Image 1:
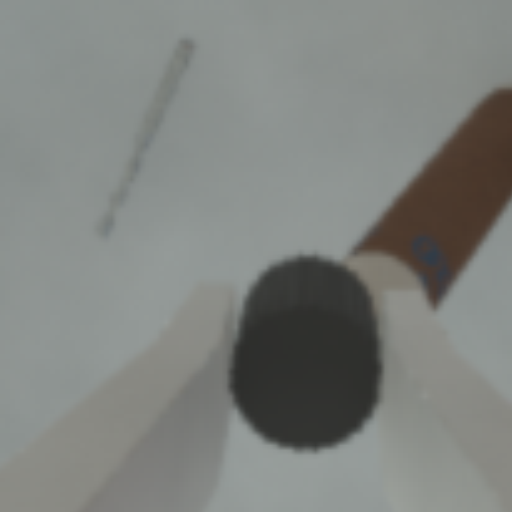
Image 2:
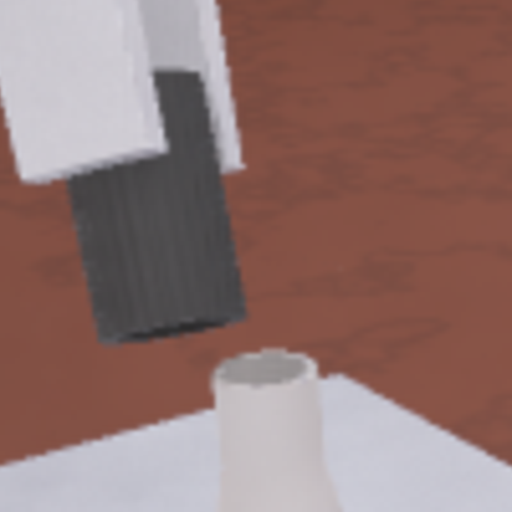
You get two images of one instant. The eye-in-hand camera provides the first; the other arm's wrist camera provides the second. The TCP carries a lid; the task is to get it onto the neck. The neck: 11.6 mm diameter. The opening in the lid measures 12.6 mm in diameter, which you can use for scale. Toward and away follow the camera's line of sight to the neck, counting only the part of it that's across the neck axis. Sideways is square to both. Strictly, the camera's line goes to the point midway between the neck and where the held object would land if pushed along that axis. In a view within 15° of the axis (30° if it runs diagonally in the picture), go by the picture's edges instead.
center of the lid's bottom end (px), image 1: (308, 319)
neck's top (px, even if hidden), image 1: (322, 374)
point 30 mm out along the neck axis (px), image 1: (226, 501)
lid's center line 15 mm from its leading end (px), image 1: (307, 353)
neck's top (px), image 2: (264, 369)
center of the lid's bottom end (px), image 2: (173, 330)
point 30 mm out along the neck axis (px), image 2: (236, 79)
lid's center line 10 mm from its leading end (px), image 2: (155, 235)
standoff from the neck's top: 3.9 mm
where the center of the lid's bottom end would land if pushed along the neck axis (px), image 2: (178, 365)
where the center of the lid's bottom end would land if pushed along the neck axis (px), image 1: (320, 305)
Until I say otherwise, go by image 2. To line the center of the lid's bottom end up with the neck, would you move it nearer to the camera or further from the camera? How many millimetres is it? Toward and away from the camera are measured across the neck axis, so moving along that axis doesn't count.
3.4 mm nearer
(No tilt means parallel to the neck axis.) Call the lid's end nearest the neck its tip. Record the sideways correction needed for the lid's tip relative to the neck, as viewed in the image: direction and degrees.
Left, 5.0°
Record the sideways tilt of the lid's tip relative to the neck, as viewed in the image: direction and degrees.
Right, 5.0°
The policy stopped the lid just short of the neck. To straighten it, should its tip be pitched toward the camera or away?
Its tip should be pitched away from the camera.
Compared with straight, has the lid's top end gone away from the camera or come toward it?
Away
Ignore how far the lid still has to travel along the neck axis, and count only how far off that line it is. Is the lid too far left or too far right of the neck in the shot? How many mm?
Left, 9.4 mm
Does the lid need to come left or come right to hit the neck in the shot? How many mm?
Right, 9.4 mm
